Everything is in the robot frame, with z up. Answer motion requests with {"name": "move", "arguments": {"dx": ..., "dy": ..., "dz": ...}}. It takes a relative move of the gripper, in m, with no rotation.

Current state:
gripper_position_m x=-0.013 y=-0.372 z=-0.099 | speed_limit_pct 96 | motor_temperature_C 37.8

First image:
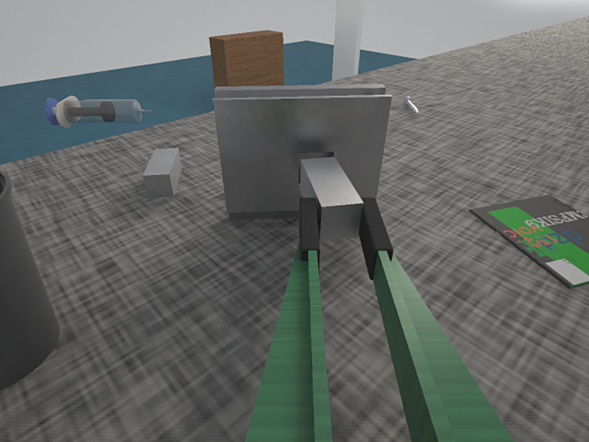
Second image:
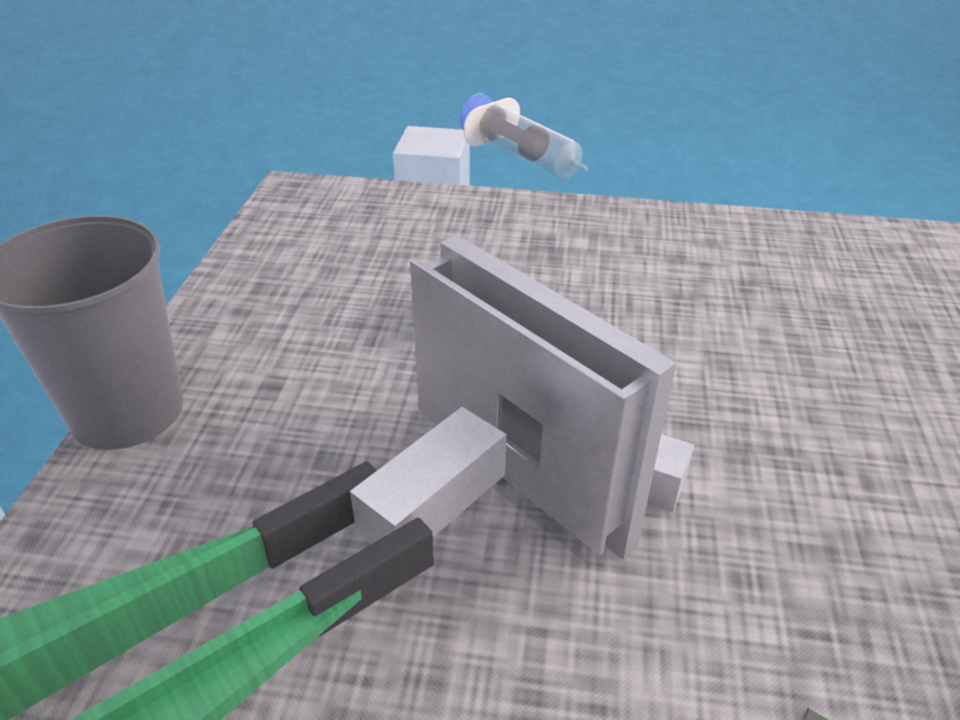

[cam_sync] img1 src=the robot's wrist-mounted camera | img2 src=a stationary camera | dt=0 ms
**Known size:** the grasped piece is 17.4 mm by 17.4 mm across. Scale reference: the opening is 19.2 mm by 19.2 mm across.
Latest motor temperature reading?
37.8 C

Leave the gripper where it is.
{"name": "move", "arguments": {"dx": 0.000, "dy": 0.000, "dz": 0.000}}
